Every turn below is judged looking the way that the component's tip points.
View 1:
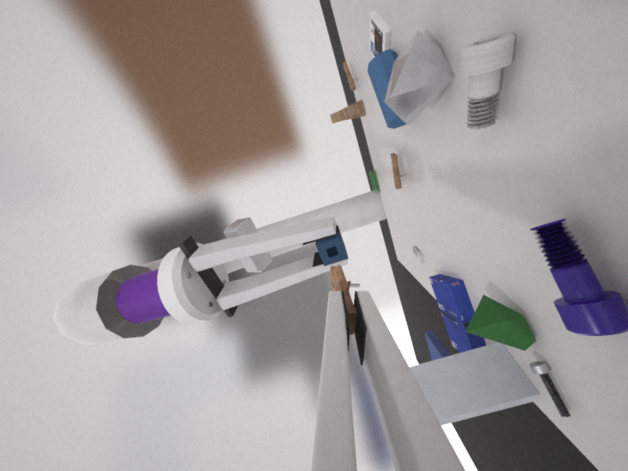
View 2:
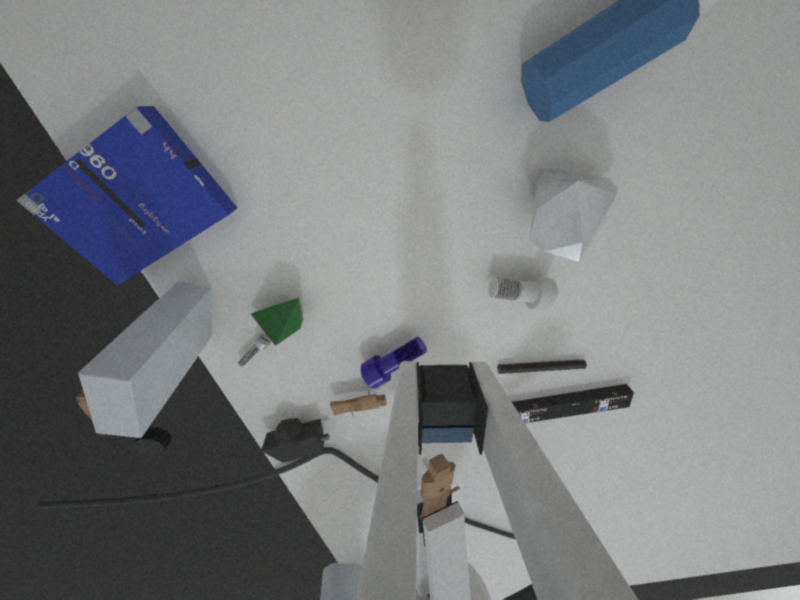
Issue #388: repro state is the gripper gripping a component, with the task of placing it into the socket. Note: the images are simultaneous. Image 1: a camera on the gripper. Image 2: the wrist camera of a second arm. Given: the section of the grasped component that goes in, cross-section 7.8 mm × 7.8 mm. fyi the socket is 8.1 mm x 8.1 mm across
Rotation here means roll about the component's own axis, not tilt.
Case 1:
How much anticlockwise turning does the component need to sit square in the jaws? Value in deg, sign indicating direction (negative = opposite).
6
